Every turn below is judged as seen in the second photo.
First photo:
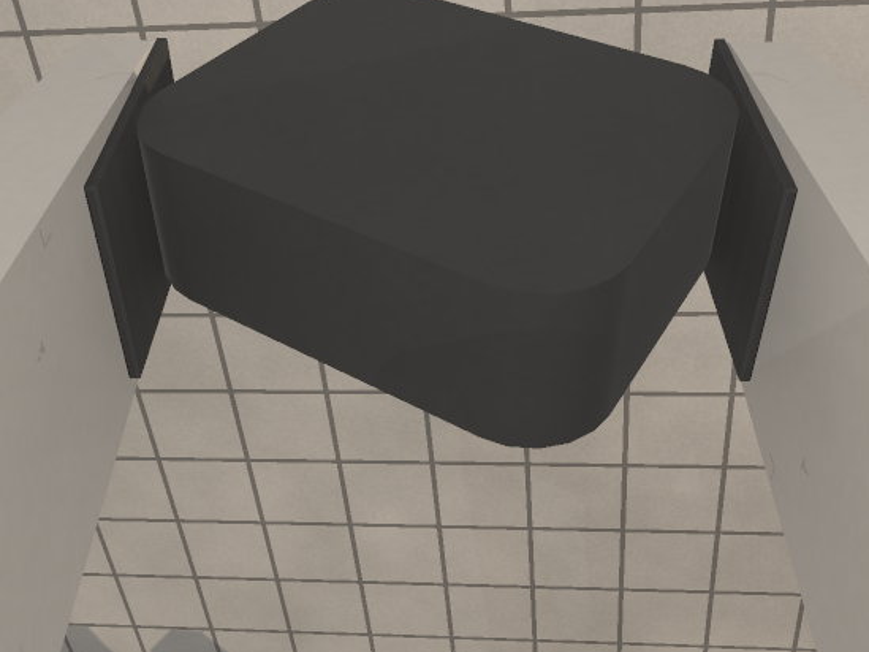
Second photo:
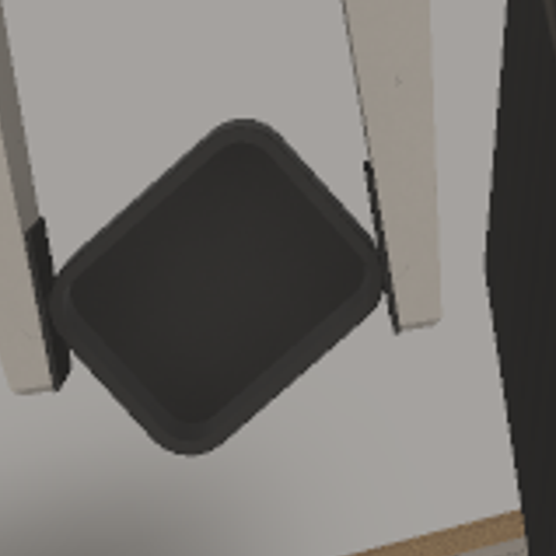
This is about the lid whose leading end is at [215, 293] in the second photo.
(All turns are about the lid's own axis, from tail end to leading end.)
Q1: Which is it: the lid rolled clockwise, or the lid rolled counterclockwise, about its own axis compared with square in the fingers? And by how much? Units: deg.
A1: 32° counterclockwise

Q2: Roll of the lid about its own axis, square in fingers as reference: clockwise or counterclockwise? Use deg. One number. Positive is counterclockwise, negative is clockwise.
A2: 32

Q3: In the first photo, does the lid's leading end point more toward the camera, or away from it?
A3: away
